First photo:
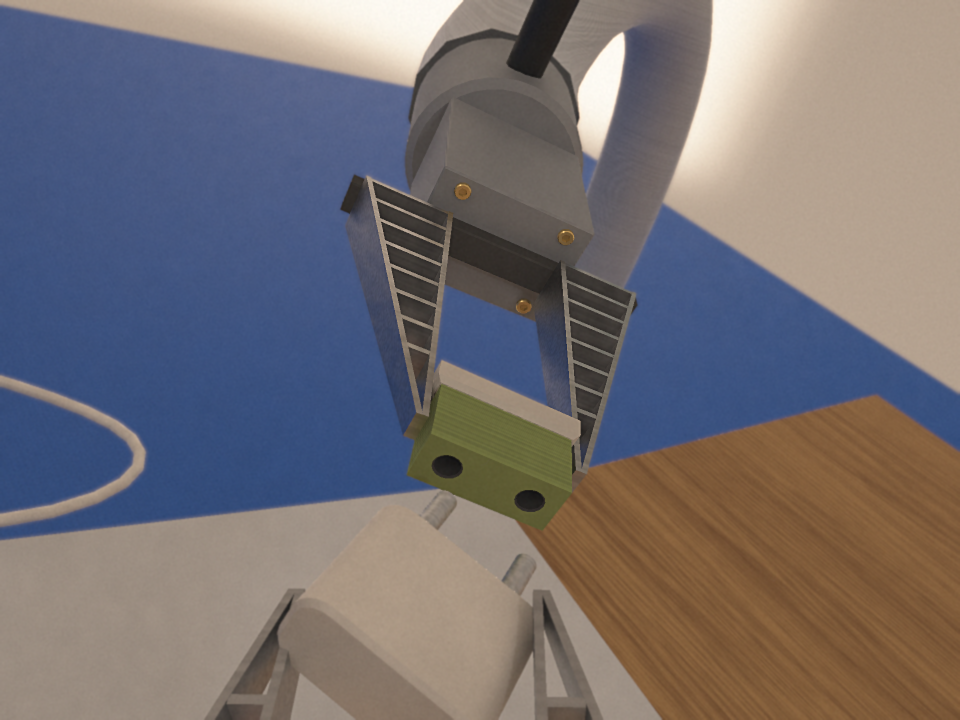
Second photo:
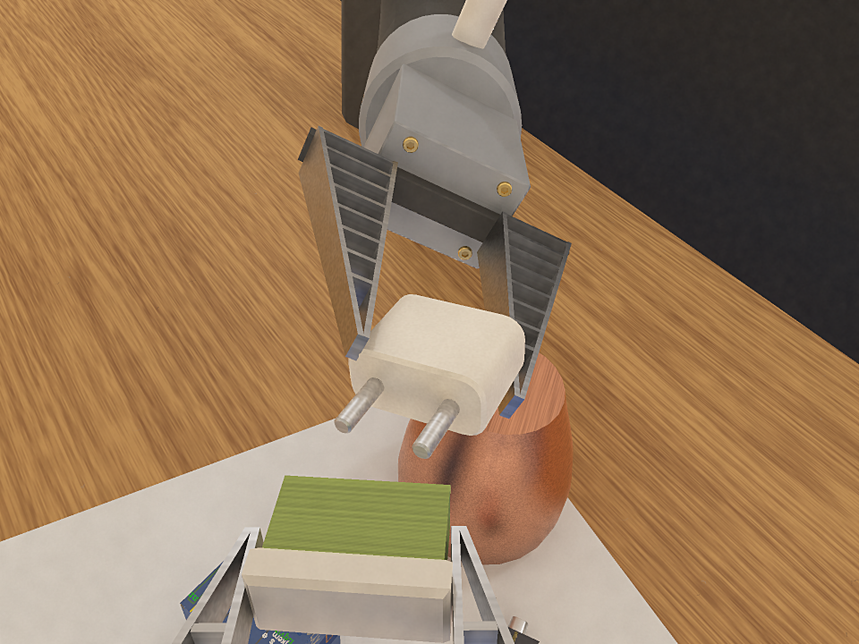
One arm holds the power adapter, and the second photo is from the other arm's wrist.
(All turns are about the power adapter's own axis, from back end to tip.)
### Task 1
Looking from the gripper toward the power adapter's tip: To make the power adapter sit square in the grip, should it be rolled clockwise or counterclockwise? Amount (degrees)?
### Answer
Counterclockwise, 31°
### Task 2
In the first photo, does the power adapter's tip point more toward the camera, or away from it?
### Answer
Away
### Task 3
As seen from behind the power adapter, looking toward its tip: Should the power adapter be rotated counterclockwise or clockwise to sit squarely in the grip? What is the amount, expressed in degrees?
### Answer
Counterclockwise, 31°
